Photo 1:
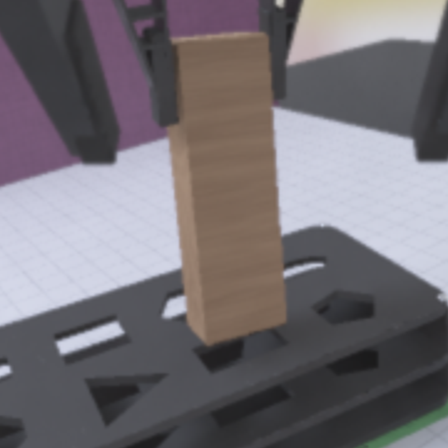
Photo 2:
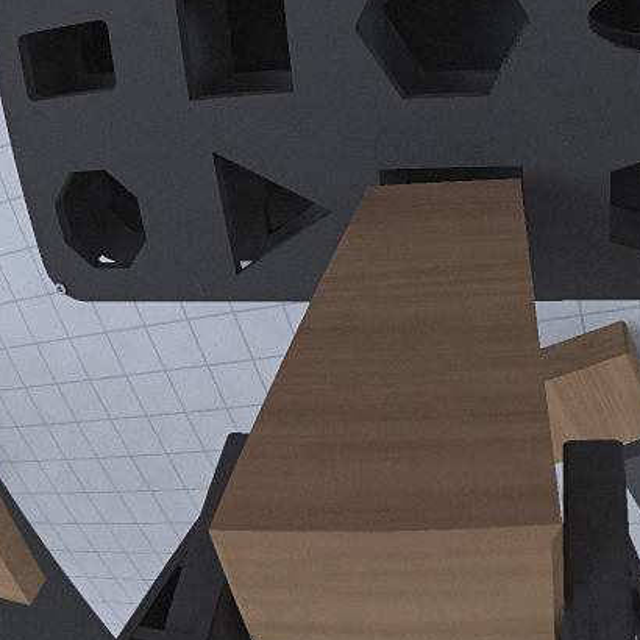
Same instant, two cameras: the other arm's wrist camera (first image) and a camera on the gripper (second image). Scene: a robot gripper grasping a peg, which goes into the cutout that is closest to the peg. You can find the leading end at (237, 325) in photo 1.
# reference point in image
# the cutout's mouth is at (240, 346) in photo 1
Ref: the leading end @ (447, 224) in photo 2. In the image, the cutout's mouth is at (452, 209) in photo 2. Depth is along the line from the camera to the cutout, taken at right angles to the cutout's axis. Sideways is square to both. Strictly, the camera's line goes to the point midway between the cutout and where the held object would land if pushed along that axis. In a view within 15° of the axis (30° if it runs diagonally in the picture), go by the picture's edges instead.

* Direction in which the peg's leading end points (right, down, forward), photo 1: [0.07, 0.96, 0.26]
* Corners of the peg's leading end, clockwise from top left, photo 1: (191, 327), (262, 307), (283, 324), (208, 345)
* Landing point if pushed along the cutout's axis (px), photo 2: (452, 208)
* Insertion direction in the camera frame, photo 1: [0.12, 0.93, 0.35]
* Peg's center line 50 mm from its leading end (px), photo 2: (432, 315)

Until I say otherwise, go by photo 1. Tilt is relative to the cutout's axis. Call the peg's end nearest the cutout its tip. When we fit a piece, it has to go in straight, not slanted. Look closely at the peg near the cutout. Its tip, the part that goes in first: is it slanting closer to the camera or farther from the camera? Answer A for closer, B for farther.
A

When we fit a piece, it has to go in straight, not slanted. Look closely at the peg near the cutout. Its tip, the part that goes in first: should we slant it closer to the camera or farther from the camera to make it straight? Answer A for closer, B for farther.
B
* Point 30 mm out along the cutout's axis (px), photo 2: (434, 260)
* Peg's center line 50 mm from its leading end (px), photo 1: (227, 214)
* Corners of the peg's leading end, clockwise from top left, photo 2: (374, 189), (515, 182), (518, 258), (382, 264)
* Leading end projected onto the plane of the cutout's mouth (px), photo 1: (240, 346)

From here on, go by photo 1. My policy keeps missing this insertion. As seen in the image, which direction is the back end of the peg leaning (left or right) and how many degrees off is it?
Right, 3 degrees

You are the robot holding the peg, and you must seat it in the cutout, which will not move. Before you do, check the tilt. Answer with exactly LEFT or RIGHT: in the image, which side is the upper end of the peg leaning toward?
RIGHT

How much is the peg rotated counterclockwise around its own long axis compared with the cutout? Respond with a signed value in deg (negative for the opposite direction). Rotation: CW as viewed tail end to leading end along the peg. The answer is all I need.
0

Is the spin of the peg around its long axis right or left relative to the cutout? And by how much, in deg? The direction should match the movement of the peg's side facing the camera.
0 degrees
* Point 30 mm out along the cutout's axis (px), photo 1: (231, 285)
